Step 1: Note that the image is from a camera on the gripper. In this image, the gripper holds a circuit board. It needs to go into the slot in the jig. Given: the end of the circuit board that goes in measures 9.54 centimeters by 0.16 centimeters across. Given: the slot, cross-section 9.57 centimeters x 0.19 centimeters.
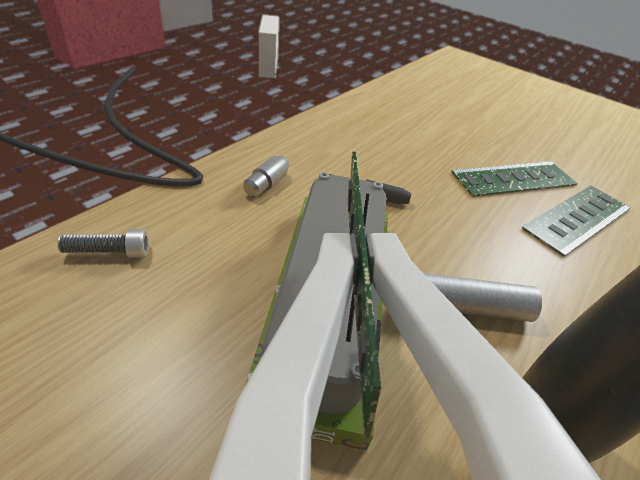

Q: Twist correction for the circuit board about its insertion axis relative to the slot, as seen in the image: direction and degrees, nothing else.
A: clockwise 9°
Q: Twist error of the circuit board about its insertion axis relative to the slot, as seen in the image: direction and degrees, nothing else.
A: counterclockwise 9°
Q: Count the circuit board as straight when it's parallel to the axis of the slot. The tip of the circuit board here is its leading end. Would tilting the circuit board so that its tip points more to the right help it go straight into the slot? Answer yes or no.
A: no
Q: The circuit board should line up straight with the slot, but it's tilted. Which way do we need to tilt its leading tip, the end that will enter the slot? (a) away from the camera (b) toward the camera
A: b
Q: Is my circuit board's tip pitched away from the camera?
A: Yes.
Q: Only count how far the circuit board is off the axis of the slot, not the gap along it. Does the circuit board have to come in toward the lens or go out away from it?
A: out
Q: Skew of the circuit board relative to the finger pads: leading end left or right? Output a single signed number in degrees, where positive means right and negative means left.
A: 0
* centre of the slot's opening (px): [359, 254]
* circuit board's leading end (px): [356, 300]
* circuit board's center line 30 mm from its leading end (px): [362, 242]
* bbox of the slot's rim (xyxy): [346, 195, 369, 337]
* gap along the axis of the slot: 16.2 mm
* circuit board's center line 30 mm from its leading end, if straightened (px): [372, 239]
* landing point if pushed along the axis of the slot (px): [349, 326]
